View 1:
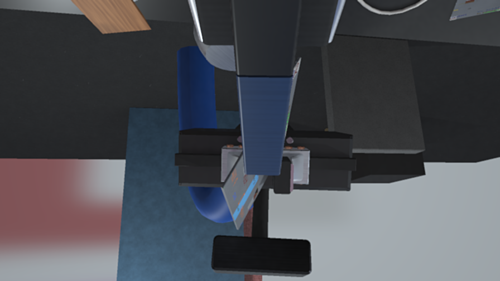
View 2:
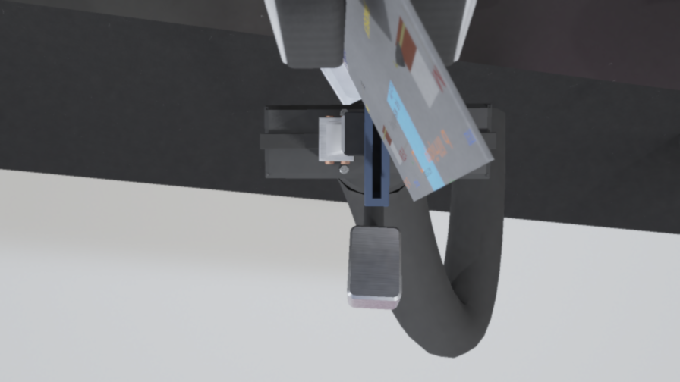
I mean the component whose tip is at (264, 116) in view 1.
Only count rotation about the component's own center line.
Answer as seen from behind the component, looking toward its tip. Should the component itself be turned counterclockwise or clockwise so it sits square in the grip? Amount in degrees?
27 deg clockwise
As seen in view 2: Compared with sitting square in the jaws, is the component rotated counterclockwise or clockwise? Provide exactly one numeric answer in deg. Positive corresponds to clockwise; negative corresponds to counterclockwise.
-27
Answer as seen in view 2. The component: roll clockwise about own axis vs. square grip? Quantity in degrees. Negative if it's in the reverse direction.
-27
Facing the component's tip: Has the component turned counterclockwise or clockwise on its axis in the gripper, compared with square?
clockwise
